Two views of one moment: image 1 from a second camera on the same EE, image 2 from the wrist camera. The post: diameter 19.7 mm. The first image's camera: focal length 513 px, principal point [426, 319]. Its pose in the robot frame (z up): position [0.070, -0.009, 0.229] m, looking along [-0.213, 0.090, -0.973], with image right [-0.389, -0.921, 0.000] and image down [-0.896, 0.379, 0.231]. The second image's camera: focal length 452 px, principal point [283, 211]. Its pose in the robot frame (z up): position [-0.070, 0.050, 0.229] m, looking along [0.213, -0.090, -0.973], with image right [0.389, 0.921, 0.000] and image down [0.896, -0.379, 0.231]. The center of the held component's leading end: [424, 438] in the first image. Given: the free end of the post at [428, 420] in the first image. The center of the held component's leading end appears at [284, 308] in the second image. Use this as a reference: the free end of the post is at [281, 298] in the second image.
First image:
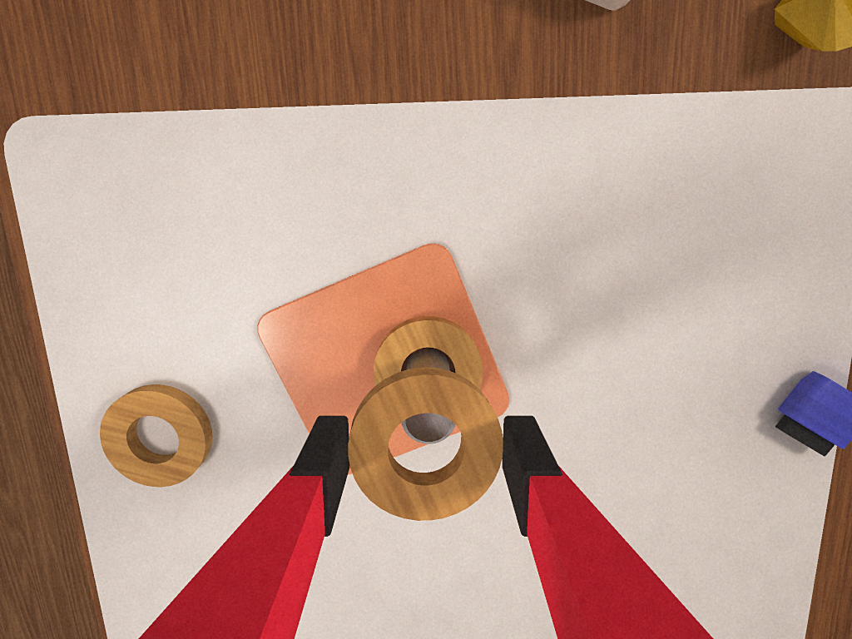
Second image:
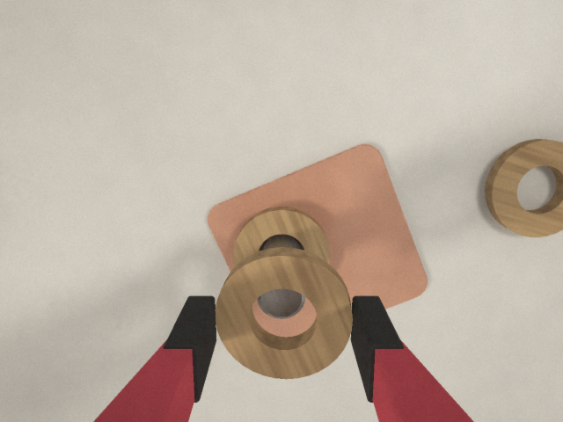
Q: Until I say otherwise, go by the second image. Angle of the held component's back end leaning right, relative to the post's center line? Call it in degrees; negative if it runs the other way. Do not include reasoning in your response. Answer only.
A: -4
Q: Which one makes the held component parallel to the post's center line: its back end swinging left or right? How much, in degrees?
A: 4 degrees right
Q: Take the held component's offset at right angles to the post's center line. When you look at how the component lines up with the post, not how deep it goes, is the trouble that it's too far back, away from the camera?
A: No
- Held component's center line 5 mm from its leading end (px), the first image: [425, 444]
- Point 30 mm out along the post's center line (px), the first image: [429, 463]
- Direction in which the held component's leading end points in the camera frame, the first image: [-0.07, -0.18, 0.98]
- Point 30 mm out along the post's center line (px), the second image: [280, 335]
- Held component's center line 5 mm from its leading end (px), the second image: [283, 314]
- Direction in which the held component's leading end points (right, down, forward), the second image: [0.07, -0.28, 0.96]
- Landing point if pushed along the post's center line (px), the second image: [284, 295]
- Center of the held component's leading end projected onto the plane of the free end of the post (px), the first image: [424, 423]
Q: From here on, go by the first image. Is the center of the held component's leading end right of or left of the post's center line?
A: Left
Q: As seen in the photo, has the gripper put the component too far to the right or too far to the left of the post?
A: It has put it too far to the left.
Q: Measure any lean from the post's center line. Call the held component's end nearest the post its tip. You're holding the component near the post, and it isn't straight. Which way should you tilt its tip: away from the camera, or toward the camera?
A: toward
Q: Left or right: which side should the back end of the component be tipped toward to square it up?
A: Left
